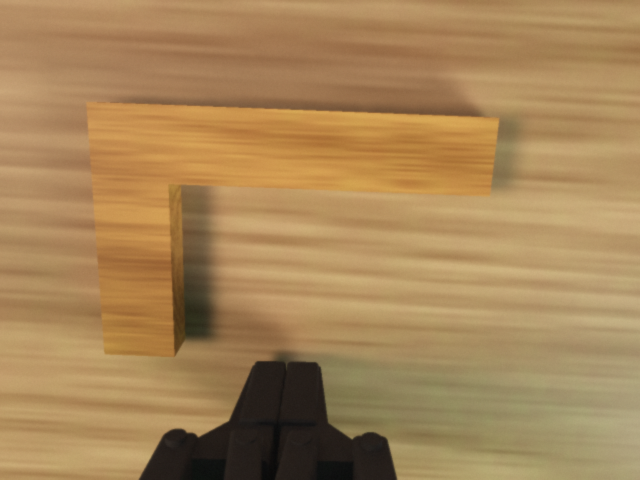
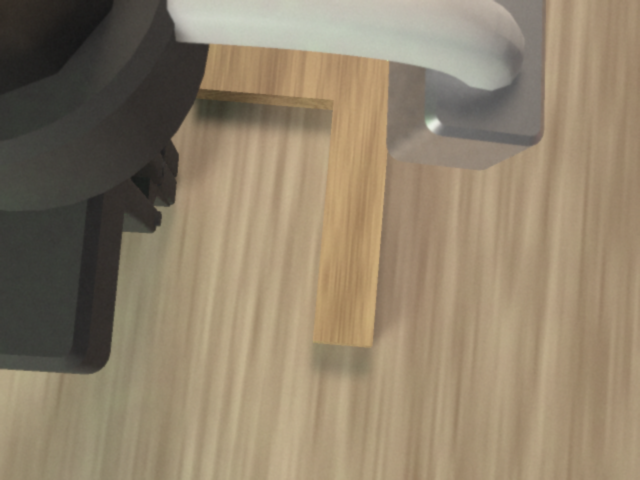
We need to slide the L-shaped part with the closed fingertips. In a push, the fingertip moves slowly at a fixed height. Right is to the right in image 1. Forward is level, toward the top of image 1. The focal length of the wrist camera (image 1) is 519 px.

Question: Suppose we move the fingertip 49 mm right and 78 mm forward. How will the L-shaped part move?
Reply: It slides, and turns counterclockwise by about 20° (seen from above).

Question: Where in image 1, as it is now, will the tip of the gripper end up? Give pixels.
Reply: (475, 126)

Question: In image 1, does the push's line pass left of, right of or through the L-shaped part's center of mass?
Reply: Right of it
